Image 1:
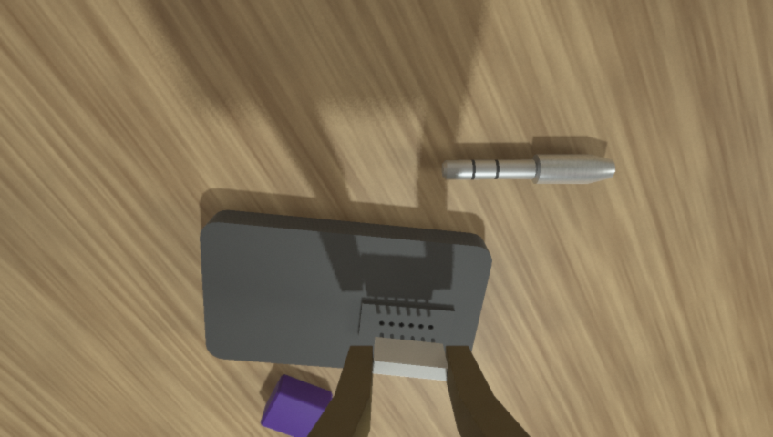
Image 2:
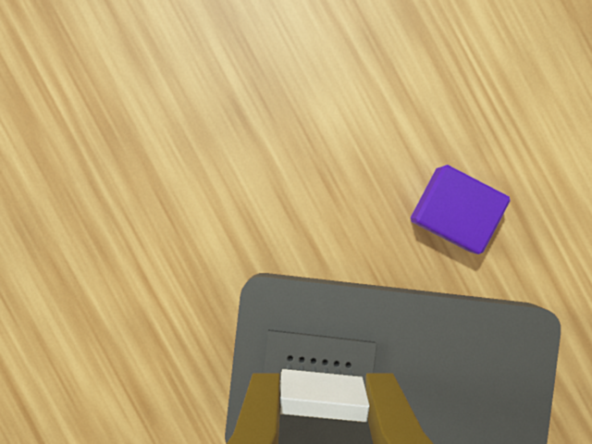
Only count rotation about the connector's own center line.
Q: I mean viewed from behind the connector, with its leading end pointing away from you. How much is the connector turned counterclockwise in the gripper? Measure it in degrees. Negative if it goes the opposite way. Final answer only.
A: -6.3
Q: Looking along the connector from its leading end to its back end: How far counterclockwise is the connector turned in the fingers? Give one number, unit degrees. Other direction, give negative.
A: +6.3
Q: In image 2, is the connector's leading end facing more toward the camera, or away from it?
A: away
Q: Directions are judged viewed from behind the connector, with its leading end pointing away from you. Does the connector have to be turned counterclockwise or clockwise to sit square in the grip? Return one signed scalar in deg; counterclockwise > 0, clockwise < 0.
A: +6.3
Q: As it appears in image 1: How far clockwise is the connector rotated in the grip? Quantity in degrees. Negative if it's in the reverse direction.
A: +6.3
